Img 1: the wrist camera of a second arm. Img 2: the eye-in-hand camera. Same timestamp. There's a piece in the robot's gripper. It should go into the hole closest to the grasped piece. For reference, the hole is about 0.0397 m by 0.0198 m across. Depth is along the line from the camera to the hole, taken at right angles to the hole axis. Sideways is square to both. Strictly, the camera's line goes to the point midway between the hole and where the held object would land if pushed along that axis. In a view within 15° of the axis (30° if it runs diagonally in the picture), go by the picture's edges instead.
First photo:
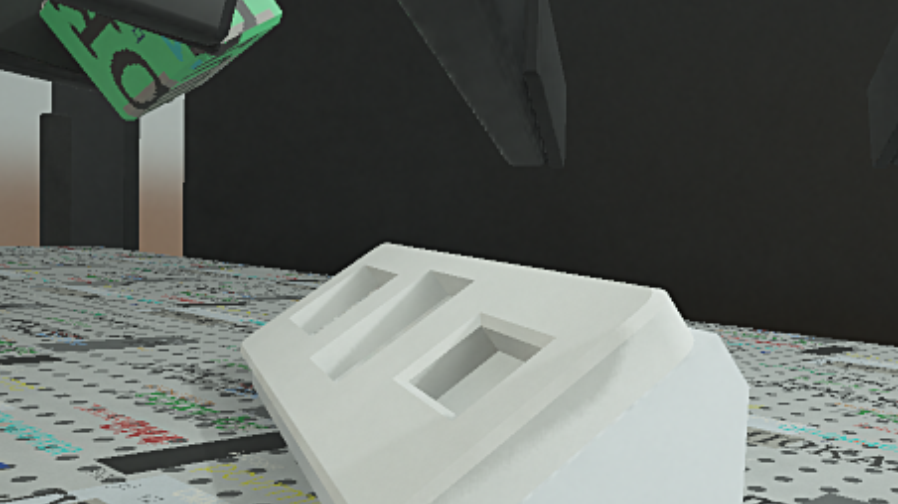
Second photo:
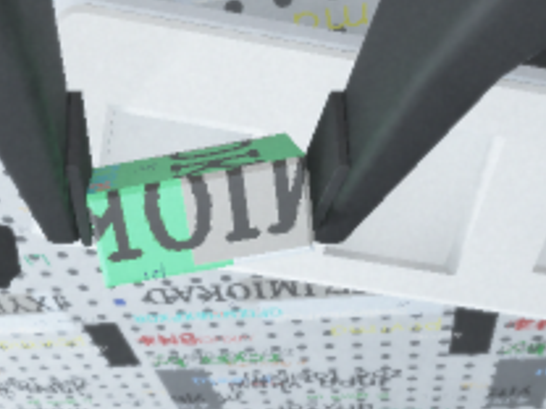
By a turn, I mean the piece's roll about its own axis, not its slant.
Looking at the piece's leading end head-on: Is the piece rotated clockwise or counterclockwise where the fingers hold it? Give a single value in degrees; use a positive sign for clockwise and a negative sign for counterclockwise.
10.4
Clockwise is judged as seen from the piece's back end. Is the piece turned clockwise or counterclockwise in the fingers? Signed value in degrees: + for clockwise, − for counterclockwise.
-10.4
